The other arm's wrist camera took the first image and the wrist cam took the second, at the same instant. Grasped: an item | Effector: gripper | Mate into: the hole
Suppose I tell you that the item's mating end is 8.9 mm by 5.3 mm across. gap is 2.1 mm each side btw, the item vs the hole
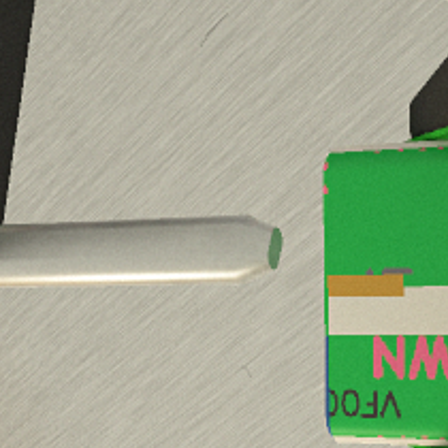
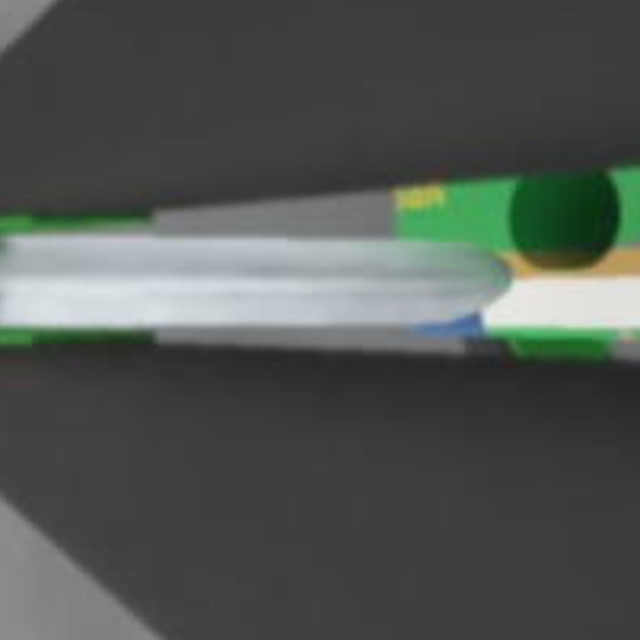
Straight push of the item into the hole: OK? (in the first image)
No. Twist the item 28° clockwise, as seen from its rear end. Shift the item 5.8 mm away from the camera. Then slide it straight in.
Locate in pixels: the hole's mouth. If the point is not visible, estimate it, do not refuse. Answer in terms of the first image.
[354, 251]
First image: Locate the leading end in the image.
[275, 248]
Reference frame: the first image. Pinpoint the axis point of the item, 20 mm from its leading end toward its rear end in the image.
[132, 252]
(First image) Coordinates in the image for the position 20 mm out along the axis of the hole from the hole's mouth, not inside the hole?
[207, 254]
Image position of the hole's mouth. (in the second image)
[562, 215]
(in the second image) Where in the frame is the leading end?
[492, 283]
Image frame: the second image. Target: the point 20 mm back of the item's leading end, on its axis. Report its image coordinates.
[295, 282]
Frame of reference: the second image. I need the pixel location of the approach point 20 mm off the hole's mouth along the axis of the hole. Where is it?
[372, 218]
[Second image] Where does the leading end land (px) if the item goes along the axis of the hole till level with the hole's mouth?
[566, 281]
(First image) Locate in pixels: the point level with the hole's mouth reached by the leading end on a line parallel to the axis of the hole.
[337, 246]
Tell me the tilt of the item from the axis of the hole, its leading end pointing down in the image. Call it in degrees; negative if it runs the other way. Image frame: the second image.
2
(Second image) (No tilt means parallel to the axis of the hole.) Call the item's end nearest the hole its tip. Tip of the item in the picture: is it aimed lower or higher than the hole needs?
lower
